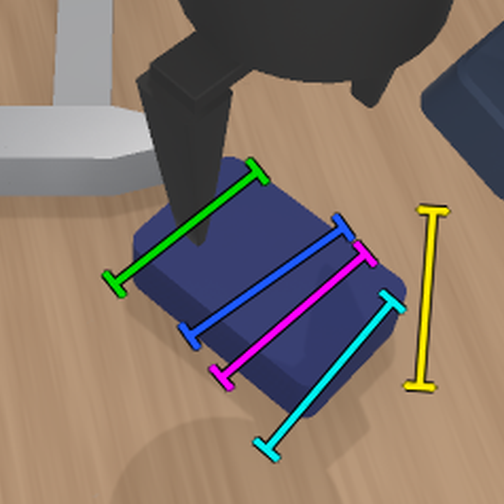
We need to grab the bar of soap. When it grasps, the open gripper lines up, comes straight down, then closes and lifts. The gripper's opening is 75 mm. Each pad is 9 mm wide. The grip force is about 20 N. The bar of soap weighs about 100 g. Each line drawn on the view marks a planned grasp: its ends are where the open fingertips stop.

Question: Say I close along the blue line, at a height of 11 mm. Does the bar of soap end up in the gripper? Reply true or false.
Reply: true
